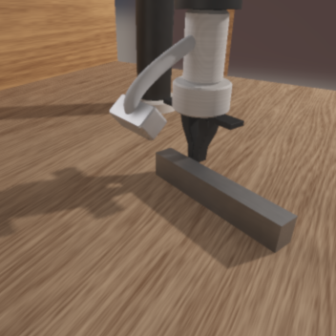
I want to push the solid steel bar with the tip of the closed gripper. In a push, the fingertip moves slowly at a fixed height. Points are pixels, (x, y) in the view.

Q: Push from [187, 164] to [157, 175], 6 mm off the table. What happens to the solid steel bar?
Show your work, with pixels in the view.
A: In the view, it goes mostly left.
The center of mass is at [214, 191]. Projected to the push's height, it's at [213, 198].
The push's line passes above the center of mass.
Pushing left, above the center of mass, turns it counterclockwise.
Answer: It slides, and turns counterclockwise by about 20° (seen from above).
